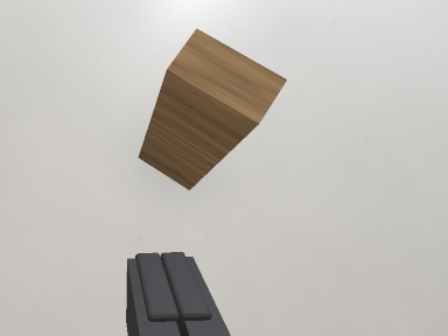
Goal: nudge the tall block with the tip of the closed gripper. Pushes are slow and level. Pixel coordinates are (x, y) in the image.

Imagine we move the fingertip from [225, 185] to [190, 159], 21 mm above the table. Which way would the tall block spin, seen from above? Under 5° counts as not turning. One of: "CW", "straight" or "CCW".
straight
